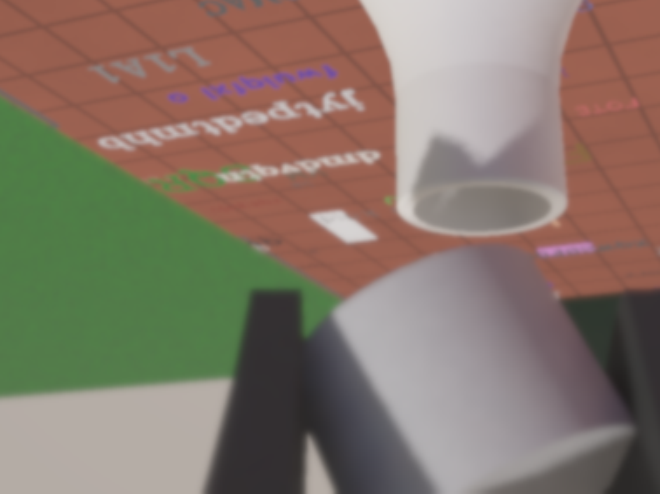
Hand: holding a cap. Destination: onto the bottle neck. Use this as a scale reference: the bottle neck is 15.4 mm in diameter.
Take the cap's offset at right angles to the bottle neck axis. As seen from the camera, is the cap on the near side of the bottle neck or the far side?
near

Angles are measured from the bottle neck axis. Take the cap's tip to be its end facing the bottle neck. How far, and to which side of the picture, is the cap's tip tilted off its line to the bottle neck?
25° to the left

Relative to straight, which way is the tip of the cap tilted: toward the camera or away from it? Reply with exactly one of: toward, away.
away

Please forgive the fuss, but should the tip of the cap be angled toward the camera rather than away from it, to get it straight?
Yes
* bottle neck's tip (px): (481, 210)
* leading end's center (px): (413, 326)
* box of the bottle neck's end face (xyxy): [397, 180, 566, 236]
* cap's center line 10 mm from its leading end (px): (475, 445)
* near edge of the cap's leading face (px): (396, 267)
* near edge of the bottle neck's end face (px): (483, 180)
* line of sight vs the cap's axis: 67 deg
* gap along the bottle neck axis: 14 mm
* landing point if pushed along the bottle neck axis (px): (411, 155)
